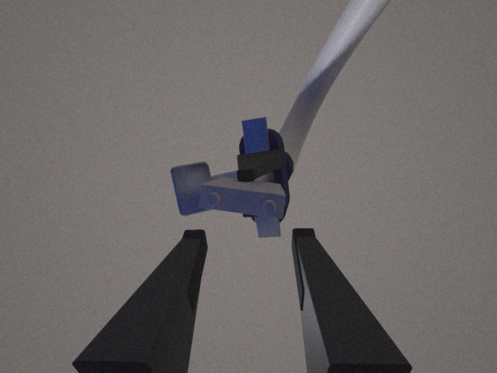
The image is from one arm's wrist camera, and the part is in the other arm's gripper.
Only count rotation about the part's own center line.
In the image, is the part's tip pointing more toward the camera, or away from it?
toward
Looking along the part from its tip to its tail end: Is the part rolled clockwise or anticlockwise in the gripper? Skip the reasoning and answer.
clockwise
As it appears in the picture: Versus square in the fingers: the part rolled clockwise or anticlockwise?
clockwise
